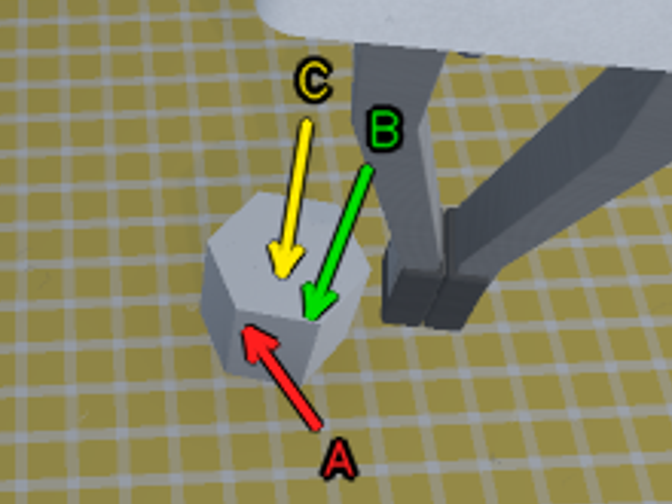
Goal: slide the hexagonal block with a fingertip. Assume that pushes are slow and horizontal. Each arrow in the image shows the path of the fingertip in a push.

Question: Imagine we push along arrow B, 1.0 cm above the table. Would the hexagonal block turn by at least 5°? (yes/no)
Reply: yes
